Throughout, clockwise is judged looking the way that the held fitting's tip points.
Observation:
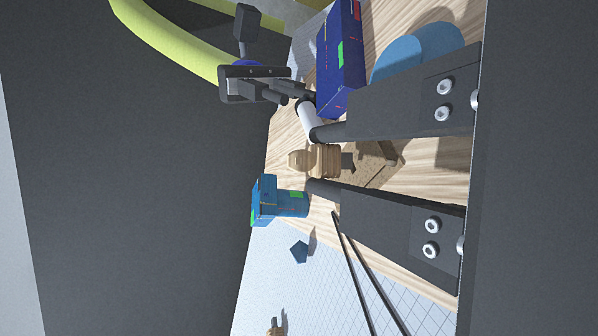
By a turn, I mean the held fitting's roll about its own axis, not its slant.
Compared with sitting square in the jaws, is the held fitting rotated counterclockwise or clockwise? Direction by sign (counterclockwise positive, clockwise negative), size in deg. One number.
0

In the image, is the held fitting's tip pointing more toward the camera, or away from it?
Away
